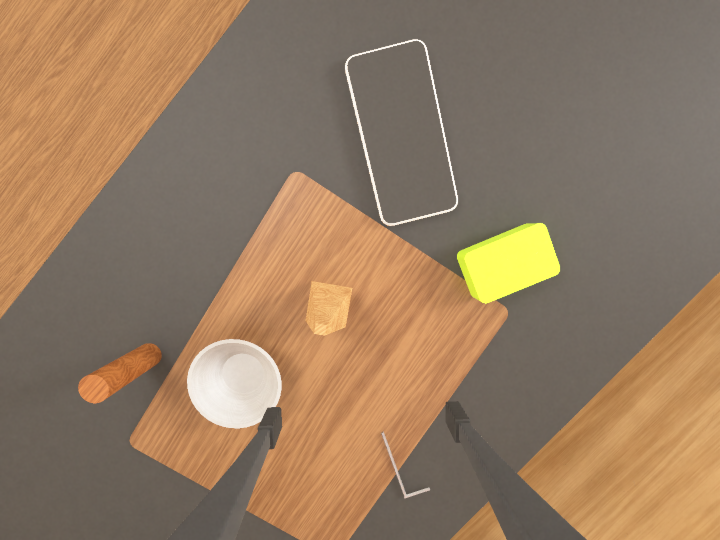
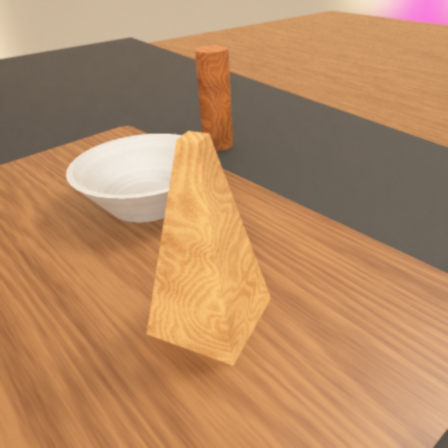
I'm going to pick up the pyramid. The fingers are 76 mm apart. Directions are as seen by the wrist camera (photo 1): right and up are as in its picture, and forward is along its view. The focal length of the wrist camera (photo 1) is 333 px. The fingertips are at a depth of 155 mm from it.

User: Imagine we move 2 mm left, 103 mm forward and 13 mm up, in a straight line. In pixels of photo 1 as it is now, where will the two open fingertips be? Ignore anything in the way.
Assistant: (311, 342) and (409, 339)

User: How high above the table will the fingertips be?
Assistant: 80 mm

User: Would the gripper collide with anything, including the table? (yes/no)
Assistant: no

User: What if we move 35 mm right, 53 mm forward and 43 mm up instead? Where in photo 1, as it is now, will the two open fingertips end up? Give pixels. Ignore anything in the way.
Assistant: (357, 310) and (478, 306)

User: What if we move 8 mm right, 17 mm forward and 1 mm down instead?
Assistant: (305, 405) and (452, 401)

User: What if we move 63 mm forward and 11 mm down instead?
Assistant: (304, 391) and (420, 387)

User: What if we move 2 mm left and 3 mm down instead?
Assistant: (278, 423) and (441, 418)

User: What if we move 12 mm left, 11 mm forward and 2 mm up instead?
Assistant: (264, 402) and (416, 397)

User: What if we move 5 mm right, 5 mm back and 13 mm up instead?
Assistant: (290, 392) and (459, 387)

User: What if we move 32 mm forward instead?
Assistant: (295, 392) and (430, 387)

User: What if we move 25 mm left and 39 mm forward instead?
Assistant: (254, 387) and (385, 383)
